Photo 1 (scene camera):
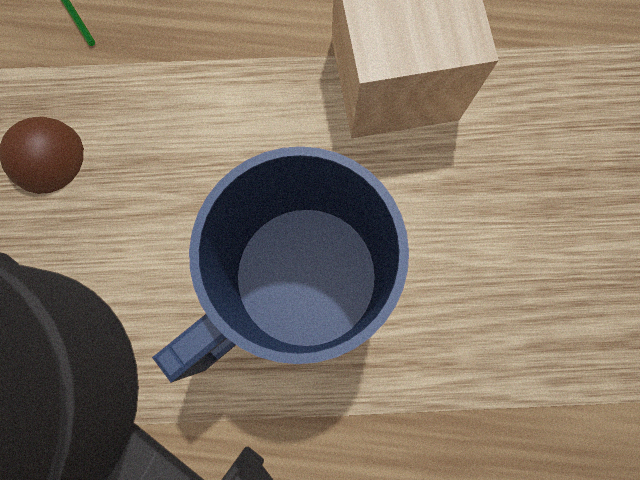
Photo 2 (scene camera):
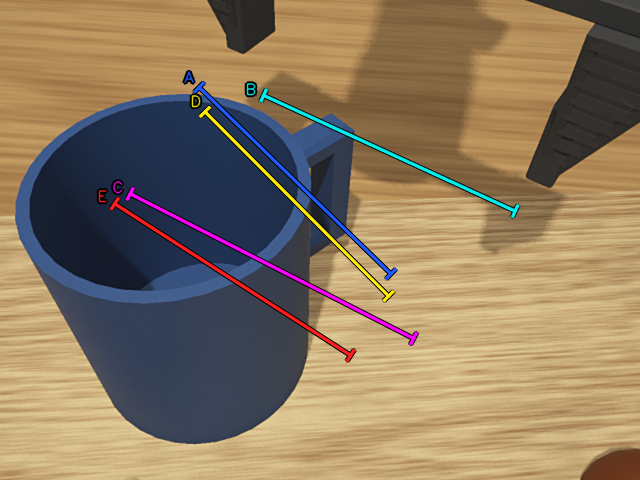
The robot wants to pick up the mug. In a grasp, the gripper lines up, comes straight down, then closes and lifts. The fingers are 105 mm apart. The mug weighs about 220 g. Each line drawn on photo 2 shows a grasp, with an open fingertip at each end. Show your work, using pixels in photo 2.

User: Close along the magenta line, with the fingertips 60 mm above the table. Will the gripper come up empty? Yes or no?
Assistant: Open fingertips: (130, 193) and (413, 338)
Way in: a finger hits the mug at (71, 139).
Answer: Yes
